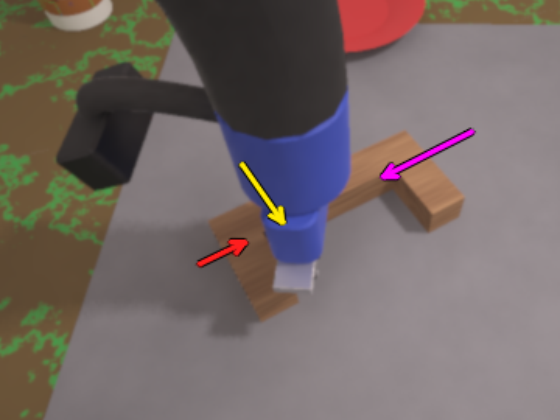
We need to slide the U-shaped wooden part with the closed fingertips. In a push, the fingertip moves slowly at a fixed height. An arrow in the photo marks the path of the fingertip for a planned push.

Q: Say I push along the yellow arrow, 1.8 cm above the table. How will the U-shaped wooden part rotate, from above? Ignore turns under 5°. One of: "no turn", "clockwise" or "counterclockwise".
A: counterclockwise
